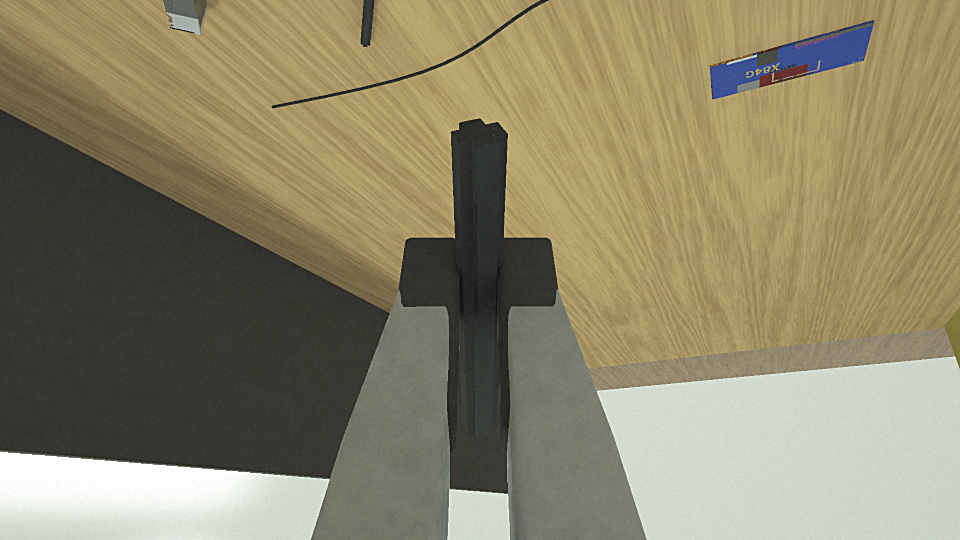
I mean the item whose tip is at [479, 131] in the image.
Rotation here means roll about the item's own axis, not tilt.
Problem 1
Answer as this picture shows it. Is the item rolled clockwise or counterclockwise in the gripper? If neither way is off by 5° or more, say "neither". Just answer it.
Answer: counterclockwise
